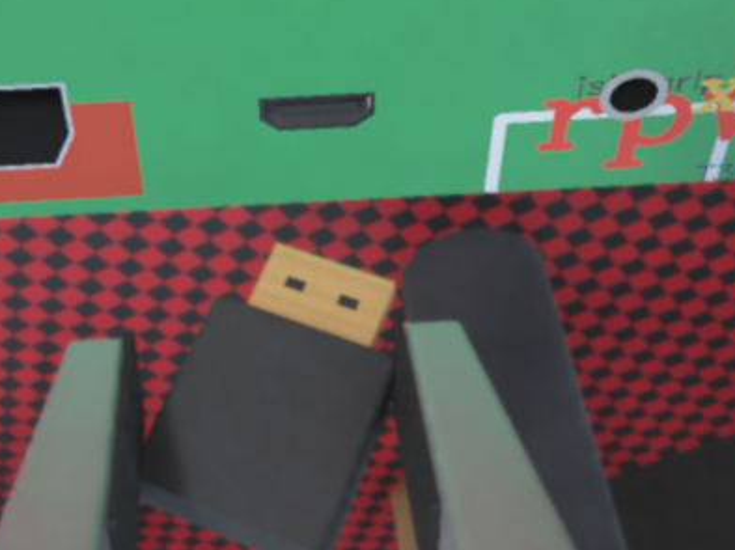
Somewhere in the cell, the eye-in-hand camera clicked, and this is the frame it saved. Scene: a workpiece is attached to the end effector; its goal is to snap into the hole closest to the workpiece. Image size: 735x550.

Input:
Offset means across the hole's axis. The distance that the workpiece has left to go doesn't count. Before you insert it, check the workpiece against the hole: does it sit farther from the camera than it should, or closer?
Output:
Closer

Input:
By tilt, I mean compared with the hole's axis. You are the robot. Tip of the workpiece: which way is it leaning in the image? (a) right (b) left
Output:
a

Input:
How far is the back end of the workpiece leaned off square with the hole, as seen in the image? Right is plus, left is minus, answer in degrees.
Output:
-26.5°

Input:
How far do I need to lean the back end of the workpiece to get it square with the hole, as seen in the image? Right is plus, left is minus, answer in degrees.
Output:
26.5°

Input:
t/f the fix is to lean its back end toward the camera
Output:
true
